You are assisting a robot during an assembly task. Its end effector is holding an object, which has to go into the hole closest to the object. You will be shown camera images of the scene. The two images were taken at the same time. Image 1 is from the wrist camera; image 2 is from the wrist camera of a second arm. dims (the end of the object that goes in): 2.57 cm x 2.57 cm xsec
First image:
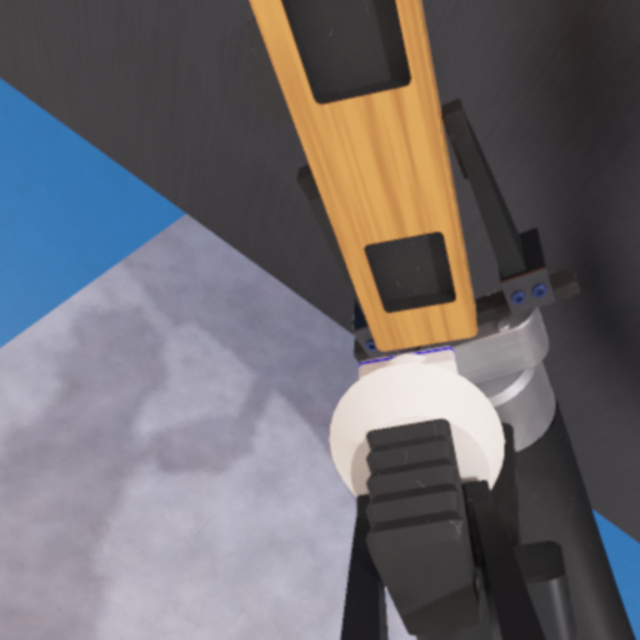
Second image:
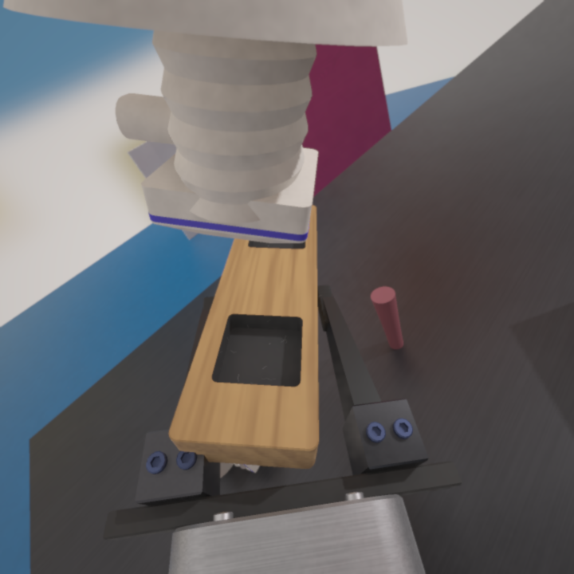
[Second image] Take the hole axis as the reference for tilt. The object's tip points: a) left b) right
a

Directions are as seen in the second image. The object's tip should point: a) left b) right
b

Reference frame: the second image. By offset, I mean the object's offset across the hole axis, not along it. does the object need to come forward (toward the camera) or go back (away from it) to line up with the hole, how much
back, 3.3 mm

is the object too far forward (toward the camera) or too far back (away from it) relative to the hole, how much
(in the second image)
too far forward, 3.3 mm

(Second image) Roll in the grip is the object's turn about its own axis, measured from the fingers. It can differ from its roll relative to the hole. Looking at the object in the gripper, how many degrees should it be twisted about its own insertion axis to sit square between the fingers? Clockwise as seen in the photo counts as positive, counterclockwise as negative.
6°

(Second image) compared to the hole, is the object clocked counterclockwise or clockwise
clockwise

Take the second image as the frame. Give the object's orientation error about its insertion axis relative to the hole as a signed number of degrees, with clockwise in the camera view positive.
3°

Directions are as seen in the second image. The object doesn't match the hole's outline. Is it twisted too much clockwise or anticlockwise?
clockwise
